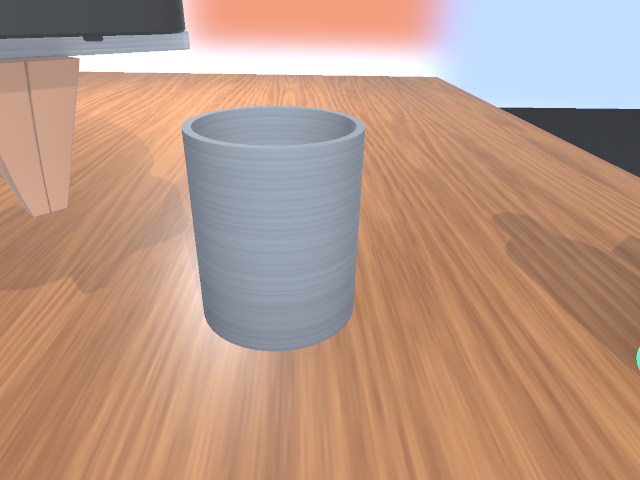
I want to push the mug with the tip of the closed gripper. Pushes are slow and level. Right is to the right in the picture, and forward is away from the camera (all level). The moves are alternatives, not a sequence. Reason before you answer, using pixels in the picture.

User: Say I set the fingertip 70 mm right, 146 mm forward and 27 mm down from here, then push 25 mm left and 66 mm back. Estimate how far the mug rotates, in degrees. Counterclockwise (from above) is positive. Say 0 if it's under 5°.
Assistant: Center of mass: (274, 227)
Path: (289, 160) to (232, 198)
Looking along the push, its line passes 31 mm right of the center of mass.
Pushing on the right turns it counterclockwise.
Answer: 36

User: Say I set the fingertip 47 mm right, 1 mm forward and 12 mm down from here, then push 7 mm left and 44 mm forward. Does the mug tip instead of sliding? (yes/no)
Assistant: Center of mass: (274, 227)
Path: (196, 244) to (204, 196)
The push is 56 mm up, and the edge of the base is 30 mm past the center of mass.
Tipping takes table friction over about 0.5, and most tables have less.
Answer: no
